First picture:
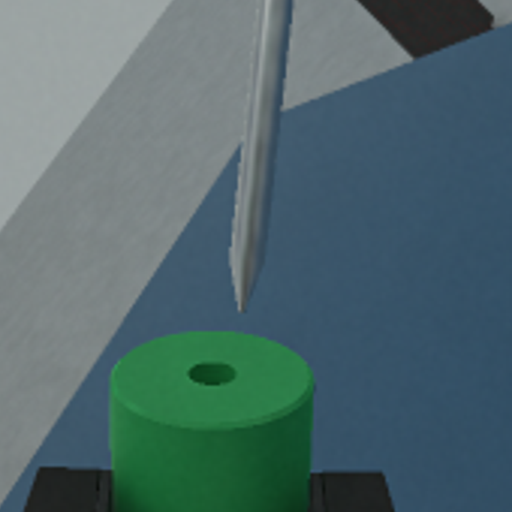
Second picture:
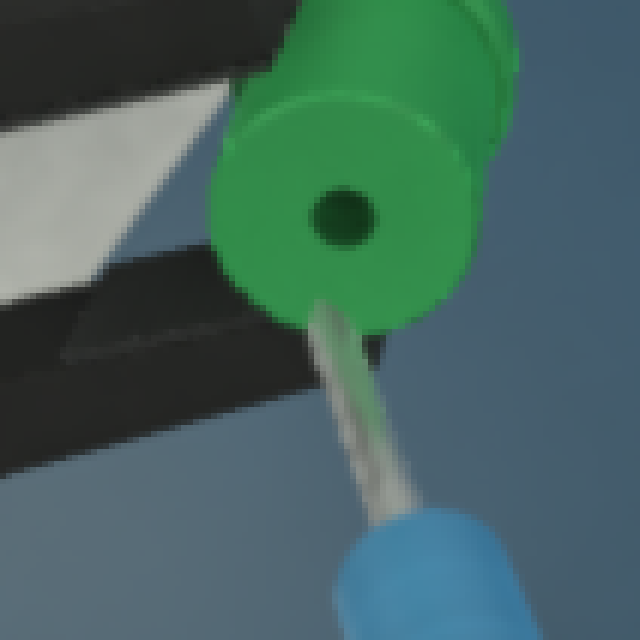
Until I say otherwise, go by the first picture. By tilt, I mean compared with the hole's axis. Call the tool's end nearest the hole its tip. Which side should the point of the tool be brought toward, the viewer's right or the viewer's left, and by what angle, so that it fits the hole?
The viewer's right, 5°
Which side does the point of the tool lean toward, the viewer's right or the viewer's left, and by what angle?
The viewer's left, 5°
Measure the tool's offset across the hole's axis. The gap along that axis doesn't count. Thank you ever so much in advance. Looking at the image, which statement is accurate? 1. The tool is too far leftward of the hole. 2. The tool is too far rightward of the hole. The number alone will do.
2
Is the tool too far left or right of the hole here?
right
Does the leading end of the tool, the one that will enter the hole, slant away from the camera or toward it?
toward
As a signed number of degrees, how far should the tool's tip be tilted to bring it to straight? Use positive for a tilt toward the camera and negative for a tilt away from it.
-14°
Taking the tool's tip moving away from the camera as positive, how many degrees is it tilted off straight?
-14°
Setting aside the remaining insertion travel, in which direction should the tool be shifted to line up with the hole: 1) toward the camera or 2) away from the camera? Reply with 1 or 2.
2
